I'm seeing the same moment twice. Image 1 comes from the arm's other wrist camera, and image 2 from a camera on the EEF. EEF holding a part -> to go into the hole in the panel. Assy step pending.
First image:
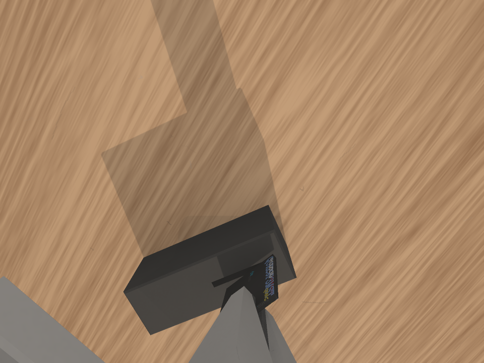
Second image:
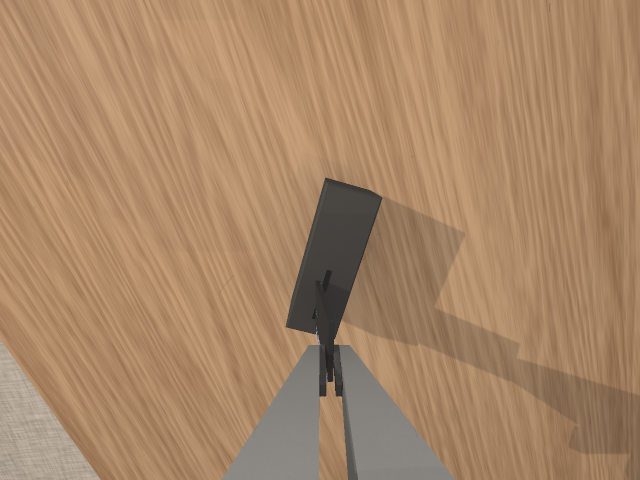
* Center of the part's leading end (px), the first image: (251, 273)
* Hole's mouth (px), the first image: (239, 274)
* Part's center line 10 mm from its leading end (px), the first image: (249, 284)
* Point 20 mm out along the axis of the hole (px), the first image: (239, 305)
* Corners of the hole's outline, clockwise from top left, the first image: (211, 282), (266, 260), (269, 265), (214, 287)
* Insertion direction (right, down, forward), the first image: [0.00, -0.26, 0.96]
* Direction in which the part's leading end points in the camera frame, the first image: [0.08, -0.15, 0.99]
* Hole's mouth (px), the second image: (321, 295)
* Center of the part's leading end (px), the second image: (317, 305)
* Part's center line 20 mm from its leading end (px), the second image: (325, 331)
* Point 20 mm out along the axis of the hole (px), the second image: (322, 319)
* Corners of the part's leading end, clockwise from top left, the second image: (315, 280), (320, 280), (320, 329), (315, 329)
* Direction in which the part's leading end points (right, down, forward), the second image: [-0.15, -0.27, 0.95]
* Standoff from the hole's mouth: 1 mm
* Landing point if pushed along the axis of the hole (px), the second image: (317, 304)
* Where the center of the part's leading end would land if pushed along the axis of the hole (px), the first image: (250, 271)

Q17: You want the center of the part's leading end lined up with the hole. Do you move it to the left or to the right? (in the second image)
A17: Right

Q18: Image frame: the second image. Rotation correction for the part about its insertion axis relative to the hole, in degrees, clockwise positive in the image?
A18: +16

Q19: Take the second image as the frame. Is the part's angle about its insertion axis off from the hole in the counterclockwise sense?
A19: Yes.

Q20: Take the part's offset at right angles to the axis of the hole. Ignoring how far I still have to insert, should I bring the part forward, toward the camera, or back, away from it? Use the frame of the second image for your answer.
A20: I should bring it forward.

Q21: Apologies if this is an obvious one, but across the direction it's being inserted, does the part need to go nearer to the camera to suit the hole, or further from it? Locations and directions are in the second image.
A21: nearer

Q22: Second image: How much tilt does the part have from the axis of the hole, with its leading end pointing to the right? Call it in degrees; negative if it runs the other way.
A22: -8

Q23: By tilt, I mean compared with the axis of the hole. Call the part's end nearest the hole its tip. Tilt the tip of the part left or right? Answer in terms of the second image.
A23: Right
